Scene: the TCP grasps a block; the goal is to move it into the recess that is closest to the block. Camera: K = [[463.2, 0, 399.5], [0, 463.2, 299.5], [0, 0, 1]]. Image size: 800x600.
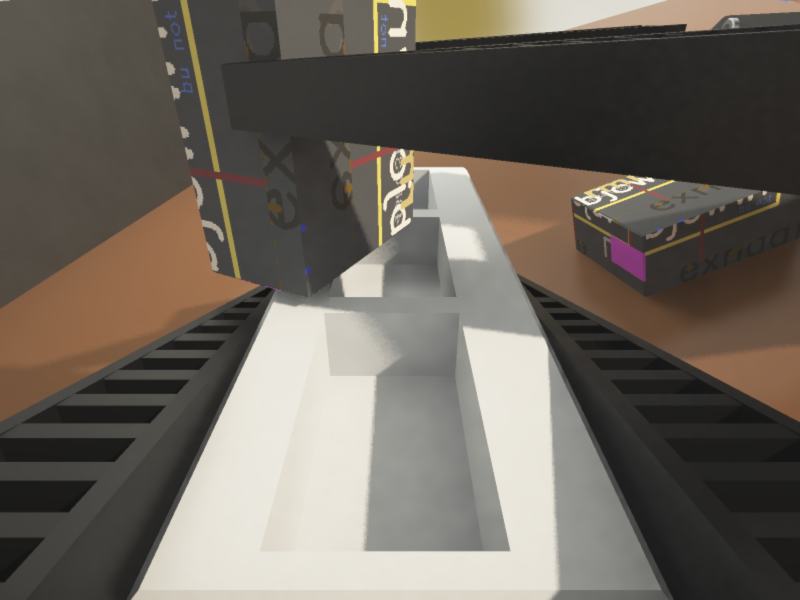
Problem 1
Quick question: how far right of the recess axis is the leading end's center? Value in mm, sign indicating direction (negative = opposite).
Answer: -18.3

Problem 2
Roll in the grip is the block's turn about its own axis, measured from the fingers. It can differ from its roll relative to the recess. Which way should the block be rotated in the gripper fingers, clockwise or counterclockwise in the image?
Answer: Counterclockwise

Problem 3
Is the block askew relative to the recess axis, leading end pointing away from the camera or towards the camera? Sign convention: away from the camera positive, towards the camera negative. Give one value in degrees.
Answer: 0

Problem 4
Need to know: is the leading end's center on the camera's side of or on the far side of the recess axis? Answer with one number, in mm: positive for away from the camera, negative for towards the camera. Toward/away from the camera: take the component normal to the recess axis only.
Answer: -1.2

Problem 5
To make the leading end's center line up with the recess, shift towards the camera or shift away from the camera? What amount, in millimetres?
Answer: away, 1.2 mm

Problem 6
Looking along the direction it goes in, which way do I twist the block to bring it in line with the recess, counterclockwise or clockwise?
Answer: Twist it 27° counterclockwise.

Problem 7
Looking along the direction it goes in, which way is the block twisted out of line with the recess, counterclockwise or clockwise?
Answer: It's twisted 27° clockwise out of line.
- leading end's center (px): (324, 245)
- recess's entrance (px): (393, 249)
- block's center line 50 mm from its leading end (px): (305, 24)
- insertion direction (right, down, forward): [0.00, 0.87, 0.50]
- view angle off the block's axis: 67°
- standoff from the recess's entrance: 2.4 mm
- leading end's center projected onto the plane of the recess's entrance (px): (325, 254)
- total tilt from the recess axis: 0°
